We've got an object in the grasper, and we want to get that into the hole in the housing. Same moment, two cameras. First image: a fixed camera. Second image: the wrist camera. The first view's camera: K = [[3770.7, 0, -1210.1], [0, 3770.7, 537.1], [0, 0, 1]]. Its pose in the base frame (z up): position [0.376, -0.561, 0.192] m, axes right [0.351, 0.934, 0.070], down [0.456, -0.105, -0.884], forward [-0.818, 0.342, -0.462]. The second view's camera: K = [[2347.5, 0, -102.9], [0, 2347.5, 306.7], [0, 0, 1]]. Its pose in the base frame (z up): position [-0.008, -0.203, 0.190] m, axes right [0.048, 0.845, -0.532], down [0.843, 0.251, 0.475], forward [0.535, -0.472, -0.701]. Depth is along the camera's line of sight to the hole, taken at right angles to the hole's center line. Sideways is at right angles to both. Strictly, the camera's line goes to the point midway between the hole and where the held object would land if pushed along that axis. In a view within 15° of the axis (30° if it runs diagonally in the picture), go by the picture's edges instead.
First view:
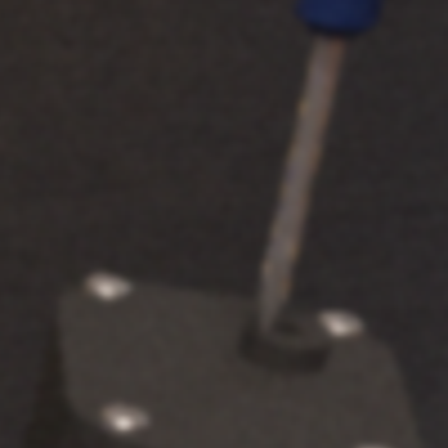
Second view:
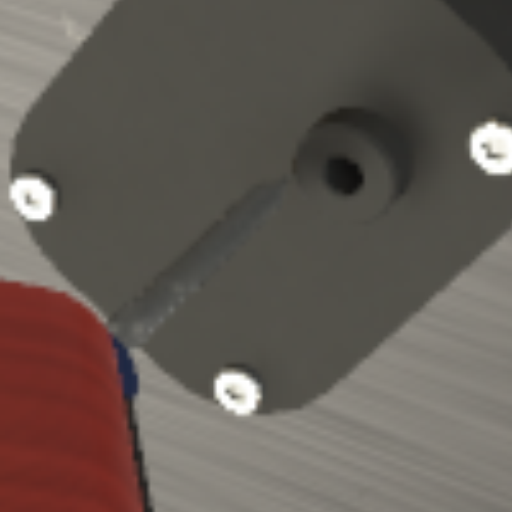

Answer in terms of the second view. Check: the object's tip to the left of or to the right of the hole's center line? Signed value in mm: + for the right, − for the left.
-3.2

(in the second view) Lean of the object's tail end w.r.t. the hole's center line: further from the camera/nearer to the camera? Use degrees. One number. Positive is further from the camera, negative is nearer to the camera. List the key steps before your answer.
If it were straight, the object would be seen about 37° from end-on
It's seen about 33° from end-on
Its tail end leans 37 - 33 = 4° nearer to the camera, so its leading end points further from the camera
So: -4

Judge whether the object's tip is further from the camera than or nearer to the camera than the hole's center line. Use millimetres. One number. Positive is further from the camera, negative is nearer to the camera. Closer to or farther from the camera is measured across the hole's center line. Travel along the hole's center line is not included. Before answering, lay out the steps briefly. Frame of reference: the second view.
The second view: leading end at (286, 178), hole at (342, 176)
The first view: leading end at (263, 335), hole at (289, 328)
Let g be the gap along the axis, d the offset away from the second view's camera, and s the offset to the right in the second view
s ≈ -3.2 mm
In the second view it looks 3.1 mm out along the axis: 0.58 g + 0.81 d + 0.01 s = 3.1
In the first view it looks -1.4 mm out along the axis: 0.93 g - 0.35 d + 0.07 s = -1.4
Solving: g = 0.2 mm, d = 3.8 mm
So: 3.8
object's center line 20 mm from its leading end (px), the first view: (303, 159)
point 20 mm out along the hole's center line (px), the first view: (336, 158)
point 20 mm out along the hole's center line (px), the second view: (235, 293)
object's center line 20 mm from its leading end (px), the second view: (180, 279)
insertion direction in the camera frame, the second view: [0.53, -0.48, 0.70]
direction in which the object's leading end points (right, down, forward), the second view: [0.52, -0.42, 0.74]
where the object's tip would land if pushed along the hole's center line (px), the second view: (287, 177)
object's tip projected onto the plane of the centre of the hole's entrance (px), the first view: (262, 337)

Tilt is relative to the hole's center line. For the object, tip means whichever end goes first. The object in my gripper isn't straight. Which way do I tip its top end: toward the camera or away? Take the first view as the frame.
Toward the camera.

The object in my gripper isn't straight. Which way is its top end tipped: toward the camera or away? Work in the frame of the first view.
Away from the camera.
